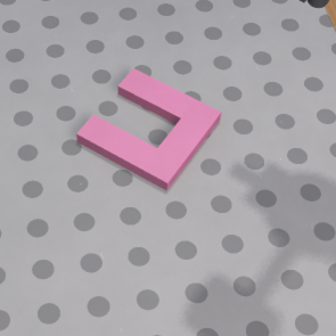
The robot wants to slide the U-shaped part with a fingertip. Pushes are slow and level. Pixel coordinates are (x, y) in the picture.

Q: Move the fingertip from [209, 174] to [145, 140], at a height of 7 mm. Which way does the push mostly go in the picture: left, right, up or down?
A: left

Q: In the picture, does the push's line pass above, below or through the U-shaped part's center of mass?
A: Below it

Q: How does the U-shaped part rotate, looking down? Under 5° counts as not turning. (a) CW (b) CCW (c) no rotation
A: a
